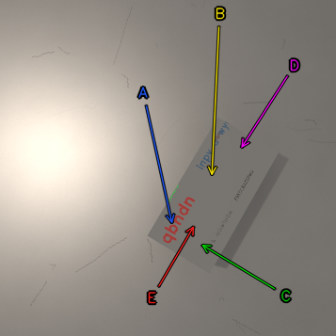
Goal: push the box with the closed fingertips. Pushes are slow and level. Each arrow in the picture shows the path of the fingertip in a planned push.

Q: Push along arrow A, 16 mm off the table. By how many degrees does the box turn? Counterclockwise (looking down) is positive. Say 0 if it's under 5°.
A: 21
